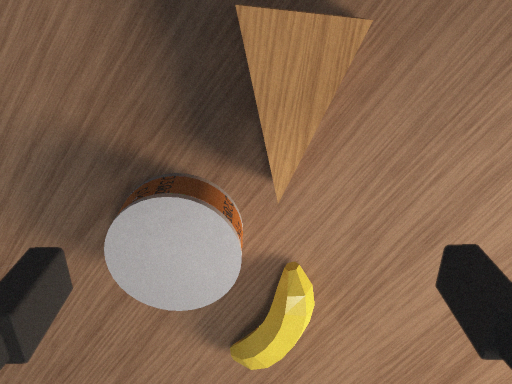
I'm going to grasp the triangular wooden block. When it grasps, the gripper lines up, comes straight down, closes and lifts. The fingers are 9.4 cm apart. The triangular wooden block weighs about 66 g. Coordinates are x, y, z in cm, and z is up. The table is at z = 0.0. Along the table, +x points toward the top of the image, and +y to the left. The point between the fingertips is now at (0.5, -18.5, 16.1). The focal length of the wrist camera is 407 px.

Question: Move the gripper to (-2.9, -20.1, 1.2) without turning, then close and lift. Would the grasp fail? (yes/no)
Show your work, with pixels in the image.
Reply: Open fingertips: (203, 168) and (355, 167)
Their height above the table: 1.2 cm
Way in: clear.
The fingers overlap it by 1.9 cm from their tips.
Width at the pads: 1.2 cm
Once gripped, the pads press on it about 20° from head-on.
Weight: about 66 g
Center of mass: (292, 79), 5.5 cm horizontally from the middle of where it's gripped
The pads can hold that.
Answer: no
